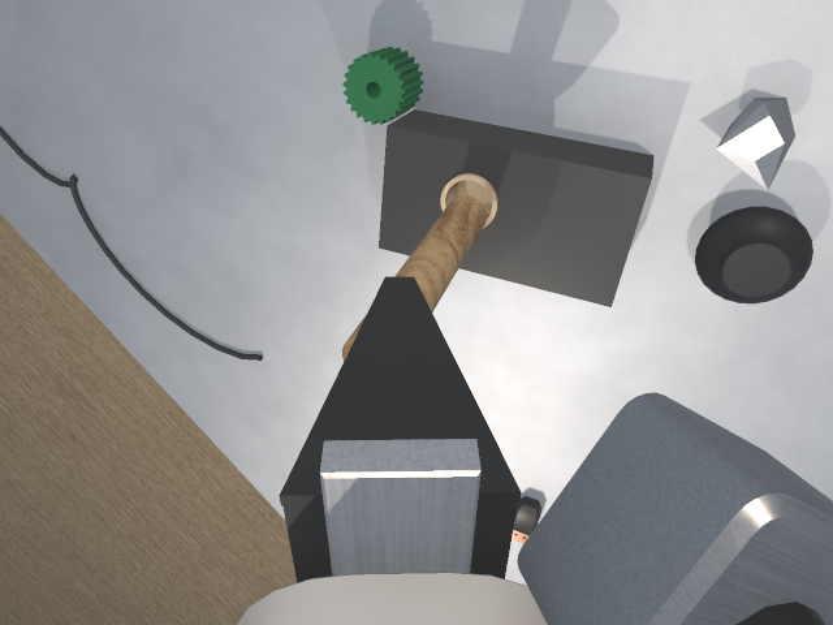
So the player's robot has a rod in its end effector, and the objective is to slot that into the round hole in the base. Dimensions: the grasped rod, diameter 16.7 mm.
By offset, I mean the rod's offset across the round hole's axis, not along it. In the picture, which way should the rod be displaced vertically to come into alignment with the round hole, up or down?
Up

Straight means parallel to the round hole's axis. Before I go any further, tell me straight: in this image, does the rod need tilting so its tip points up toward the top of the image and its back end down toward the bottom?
No

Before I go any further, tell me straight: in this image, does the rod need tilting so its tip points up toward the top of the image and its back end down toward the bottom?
No

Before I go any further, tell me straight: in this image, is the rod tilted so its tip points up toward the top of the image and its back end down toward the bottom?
Yes

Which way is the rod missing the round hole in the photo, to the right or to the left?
It's missing it to the right.

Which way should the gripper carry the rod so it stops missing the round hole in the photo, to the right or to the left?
It should carry it to the left.
